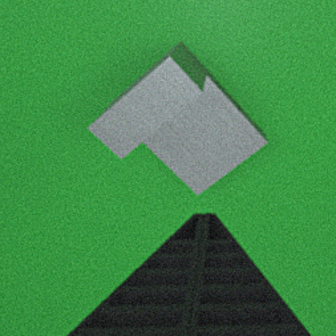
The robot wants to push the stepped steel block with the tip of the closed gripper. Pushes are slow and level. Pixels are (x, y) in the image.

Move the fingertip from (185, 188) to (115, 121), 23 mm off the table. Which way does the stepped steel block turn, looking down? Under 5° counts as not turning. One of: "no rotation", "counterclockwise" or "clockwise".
clockwise
